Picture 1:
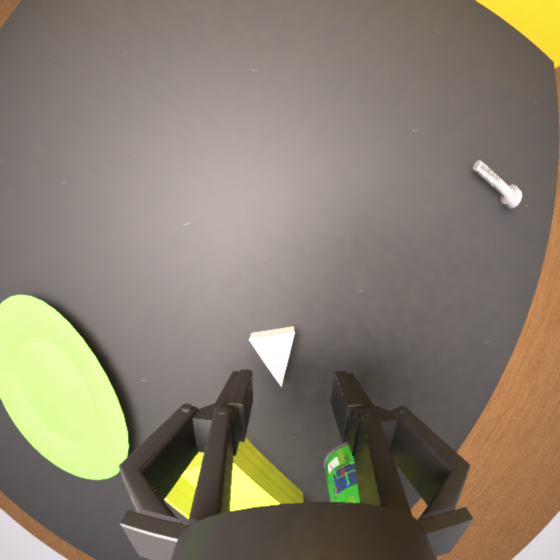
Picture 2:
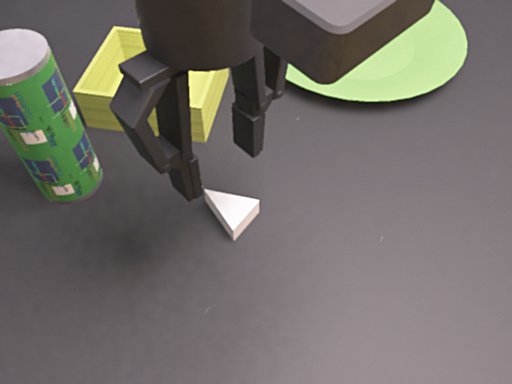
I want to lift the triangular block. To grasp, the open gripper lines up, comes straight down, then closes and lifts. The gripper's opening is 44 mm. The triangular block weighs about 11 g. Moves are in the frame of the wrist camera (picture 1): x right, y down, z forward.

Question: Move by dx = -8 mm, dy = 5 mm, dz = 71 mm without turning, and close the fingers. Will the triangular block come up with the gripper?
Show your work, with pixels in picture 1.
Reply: Open fingertips: (250, 360) and (305, 361)
Their height above the table: 9 mm
Way in: clear.
The fingers overlap it by 8 mm from their tips.
Width at the pads: 22 mm
Once gripped, the pads press on it about 20° from head-on.
Weight: about 11 g
Center of mass: (275, 350), 9 mm horizontally from the middle of where it's gripped
The pads can hold that.
Answer: Yes.

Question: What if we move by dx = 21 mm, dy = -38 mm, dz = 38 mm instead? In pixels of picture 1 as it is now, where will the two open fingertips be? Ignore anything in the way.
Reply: (289, 311) and (354, 312)

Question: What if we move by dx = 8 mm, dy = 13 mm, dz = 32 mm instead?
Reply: (268, 387) and (334, 387)

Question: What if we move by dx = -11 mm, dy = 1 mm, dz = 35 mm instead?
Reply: (241, 369) and (306, 371)

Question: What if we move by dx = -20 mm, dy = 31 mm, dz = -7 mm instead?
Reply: (218, 437) and (295, 441)

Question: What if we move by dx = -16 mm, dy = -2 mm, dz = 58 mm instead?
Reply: (238, 355) and (297, 357)

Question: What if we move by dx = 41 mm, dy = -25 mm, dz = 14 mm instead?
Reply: (324, 338) and (394, 337)

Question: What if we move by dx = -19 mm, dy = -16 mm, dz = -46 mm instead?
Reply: (193, 389) and (306, 395)
